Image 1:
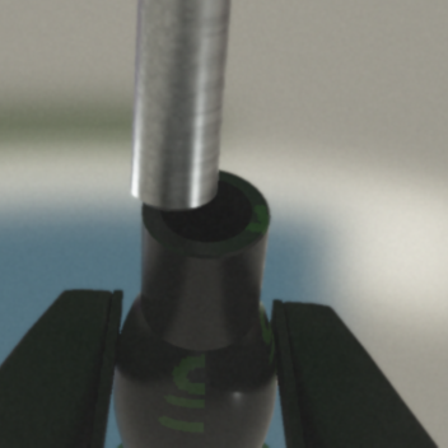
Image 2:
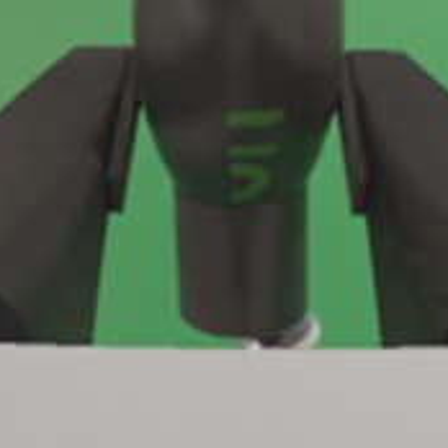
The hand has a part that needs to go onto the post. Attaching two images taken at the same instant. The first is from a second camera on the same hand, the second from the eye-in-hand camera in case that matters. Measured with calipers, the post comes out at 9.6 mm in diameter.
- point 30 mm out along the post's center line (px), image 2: [281, 91]
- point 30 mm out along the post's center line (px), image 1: [161, 409]
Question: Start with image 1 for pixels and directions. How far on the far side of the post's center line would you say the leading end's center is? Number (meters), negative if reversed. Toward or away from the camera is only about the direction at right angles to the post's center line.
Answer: 0.0003
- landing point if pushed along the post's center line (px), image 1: [207, 194]
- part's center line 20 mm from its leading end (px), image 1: [198, 325]
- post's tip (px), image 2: [277, 323]
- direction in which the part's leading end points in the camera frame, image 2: [-0.02, 0.95, 0.30]
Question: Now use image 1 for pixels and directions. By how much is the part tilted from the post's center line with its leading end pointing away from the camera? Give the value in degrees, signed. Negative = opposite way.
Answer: -14
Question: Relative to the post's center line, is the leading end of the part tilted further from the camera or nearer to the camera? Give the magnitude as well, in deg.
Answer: 14° nearer
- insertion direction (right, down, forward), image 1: [0.06, -0.94, -0.33]
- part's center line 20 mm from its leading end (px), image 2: [239, 139]
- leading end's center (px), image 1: [206, 208]
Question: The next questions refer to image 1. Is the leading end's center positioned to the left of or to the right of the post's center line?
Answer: right
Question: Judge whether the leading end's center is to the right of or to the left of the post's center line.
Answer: right
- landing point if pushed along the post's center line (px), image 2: [243, 322]
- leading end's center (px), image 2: [243, 309]
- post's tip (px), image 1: [173, 193]
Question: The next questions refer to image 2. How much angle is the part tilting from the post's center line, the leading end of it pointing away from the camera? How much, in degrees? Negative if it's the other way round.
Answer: -14
